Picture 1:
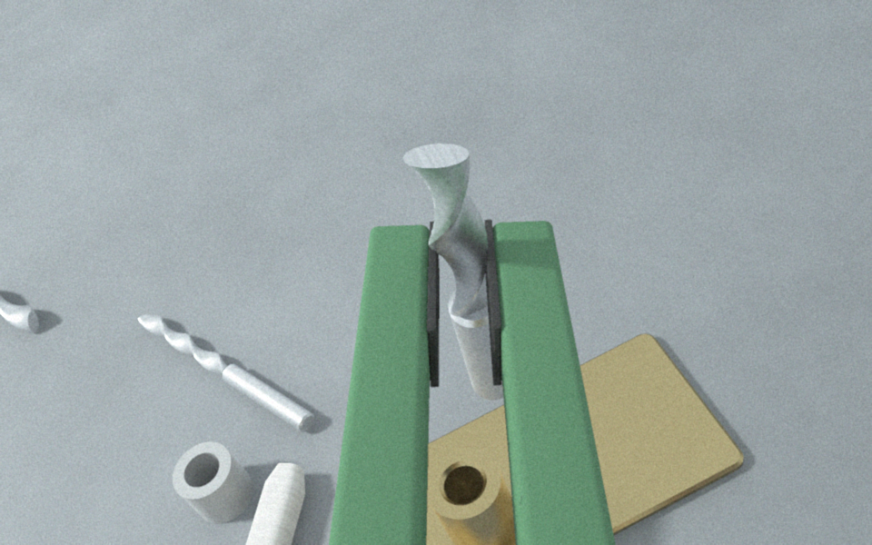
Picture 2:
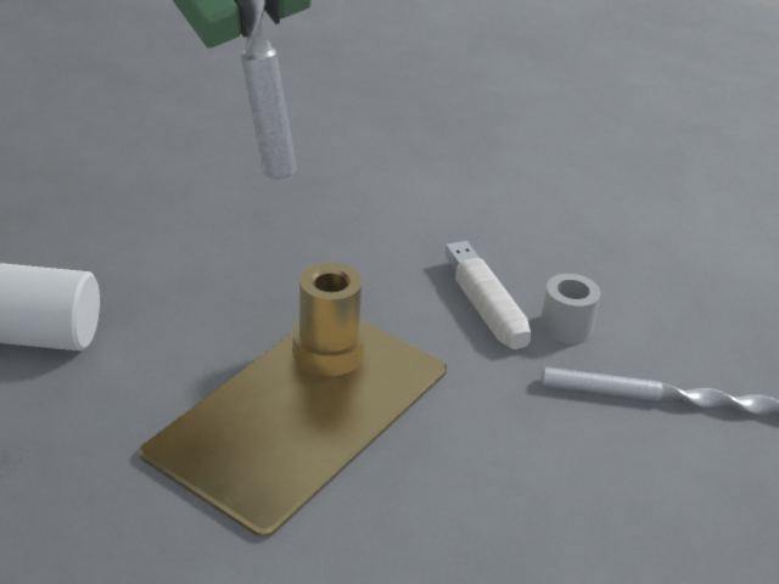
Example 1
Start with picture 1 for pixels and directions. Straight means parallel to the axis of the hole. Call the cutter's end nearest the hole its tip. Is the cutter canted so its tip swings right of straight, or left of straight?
Left
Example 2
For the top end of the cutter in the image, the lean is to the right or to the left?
right
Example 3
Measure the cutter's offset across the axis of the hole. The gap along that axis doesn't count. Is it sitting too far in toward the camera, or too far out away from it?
Too far in toward the camera
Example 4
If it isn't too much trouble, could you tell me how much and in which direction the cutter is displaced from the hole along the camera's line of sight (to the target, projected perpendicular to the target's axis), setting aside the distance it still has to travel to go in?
5.7 mm toward the camera
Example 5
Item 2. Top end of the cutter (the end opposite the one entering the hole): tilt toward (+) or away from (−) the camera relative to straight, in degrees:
11°
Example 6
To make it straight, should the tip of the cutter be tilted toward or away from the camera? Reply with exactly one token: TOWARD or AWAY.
TOWARD
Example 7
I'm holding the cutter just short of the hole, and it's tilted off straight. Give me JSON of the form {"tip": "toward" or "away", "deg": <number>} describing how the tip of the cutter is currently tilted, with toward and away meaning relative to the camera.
{"tip": "away", "deg": 11}
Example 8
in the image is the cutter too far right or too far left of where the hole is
too far right
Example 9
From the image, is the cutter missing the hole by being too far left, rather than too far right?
No
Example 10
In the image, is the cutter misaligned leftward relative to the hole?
No
